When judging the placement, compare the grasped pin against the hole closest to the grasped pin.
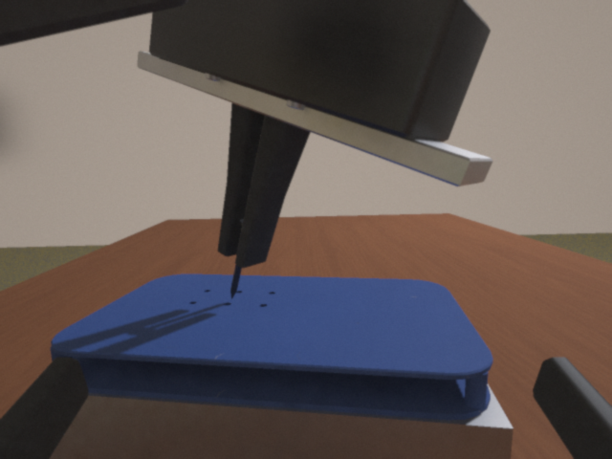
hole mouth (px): (227, 304)
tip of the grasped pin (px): (231, 298)
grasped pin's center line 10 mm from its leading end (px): (236, 275)
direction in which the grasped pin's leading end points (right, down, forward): [-0.25, 0.90, 0.36]
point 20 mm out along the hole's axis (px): (224, 250)
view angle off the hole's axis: 70°
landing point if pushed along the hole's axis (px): (232, 301)
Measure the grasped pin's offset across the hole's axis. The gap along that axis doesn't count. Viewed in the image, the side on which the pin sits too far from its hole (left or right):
Right
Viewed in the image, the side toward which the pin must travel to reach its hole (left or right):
Left
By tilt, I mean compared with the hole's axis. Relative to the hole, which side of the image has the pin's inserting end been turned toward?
Left
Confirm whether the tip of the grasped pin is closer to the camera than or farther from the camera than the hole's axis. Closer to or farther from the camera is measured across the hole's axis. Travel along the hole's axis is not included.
farther
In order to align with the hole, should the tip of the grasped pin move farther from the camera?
no
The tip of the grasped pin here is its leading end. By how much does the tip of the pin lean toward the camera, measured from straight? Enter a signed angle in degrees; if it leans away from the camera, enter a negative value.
-15°
